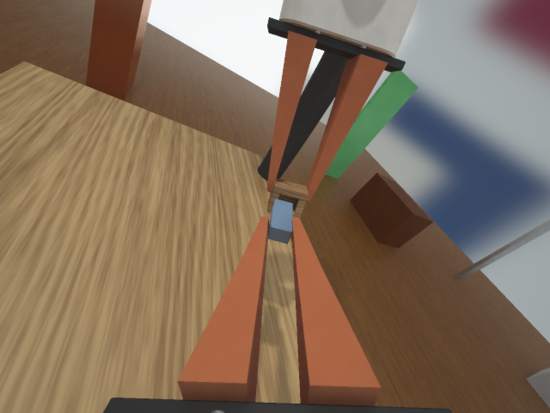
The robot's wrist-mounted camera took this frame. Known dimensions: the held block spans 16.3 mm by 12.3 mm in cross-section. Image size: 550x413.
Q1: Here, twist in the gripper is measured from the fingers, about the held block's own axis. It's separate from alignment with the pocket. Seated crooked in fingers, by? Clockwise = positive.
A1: +15°
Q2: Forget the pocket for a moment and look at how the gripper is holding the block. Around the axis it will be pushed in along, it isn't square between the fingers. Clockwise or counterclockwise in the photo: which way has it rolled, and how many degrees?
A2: clockwise, 15 degrees
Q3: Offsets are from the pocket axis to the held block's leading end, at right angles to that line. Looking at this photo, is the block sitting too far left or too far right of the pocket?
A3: It's sitting too far left.
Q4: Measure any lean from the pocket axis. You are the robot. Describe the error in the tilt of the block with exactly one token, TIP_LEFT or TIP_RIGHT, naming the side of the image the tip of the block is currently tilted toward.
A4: TIP_RIGHT
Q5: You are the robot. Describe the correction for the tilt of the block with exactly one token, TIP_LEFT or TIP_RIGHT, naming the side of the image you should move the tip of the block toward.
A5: TIP_LEFT
